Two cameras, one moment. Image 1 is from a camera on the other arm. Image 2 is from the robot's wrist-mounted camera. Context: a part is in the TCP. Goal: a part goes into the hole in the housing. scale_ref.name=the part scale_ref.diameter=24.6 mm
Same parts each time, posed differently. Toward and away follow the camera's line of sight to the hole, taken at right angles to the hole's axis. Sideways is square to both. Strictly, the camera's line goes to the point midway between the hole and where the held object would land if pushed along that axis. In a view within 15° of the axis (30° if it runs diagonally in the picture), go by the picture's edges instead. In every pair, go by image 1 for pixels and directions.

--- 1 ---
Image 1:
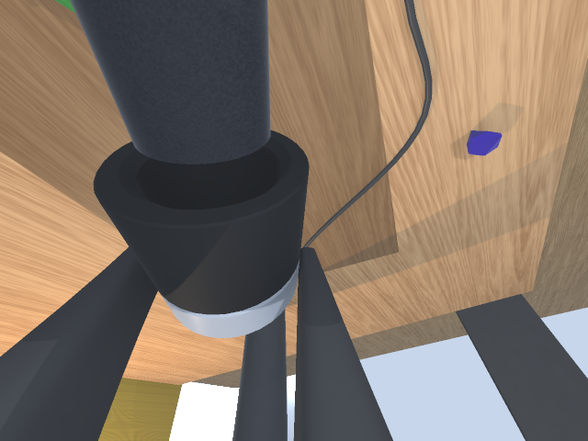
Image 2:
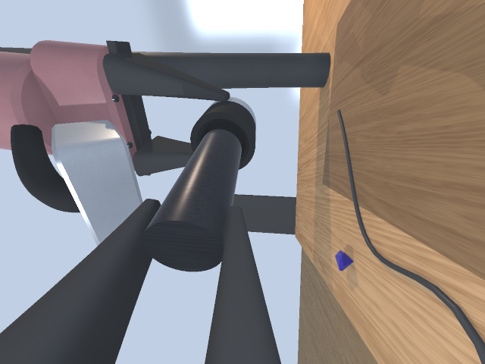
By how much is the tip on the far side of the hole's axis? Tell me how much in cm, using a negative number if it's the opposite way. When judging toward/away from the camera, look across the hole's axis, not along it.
0.0

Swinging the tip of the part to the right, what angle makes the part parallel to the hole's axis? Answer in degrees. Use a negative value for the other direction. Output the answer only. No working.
0

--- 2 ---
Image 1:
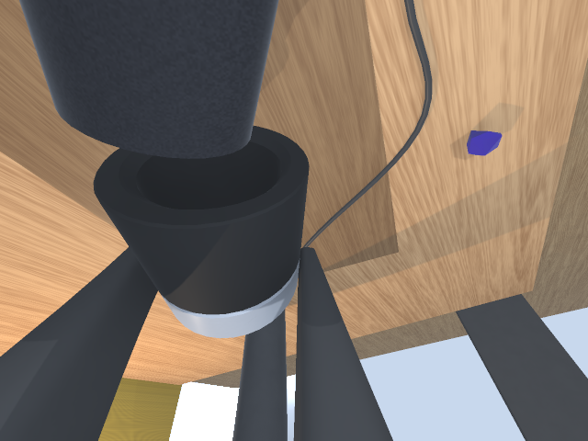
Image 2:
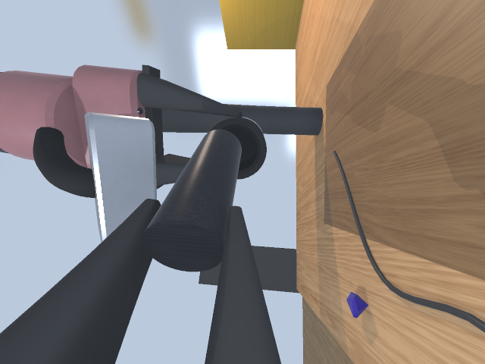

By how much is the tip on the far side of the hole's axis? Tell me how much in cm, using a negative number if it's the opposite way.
-0.6

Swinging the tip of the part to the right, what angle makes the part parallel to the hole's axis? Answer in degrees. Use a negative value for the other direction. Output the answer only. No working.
14
